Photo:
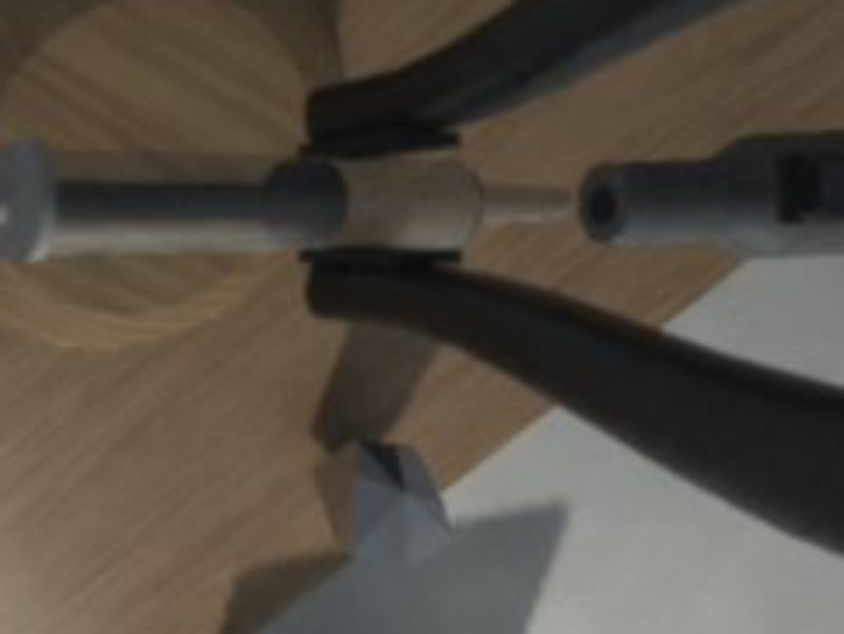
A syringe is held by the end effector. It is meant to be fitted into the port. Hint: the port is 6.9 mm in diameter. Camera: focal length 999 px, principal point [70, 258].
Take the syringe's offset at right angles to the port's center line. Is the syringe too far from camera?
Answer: No
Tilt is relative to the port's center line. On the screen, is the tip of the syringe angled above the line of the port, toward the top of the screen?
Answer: No
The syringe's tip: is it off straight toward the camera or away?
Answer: Away, by 15°.
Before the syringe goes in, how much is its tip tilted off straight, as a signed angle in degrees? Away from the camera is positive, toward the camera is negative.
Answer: +15°
